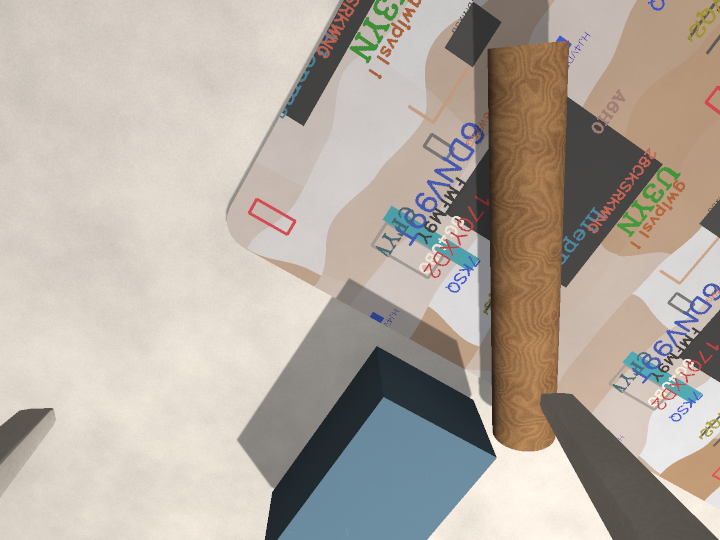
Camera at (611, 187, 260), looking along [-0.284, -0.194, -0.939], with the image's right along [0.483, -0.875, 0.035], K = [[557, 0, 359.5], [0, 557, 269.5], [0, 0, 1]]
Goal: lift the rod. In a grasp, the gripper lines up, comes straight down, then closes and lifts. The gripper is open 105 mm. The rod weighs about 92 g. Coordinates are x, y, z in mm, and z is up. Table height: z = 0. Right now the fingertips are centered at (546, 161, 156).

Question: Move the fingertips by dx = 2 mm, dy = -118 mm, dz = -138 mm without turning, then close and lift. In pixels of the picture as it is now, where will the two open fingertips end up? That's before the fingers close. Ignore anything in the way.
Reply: (430, 340) and (643, 335)

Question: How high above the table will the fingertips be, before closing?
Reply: 19 mm

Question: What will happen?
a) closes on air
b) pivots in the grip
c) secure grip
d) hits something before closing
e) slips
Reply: c

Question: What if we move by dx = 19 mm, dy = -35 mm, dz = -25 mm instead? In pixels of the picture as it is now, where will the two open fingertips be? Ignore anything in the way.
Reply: (259, 354) and (657, 343)

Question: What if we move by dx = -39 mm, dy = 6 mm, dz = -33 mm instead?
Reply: (45, 441) and (409, 430)
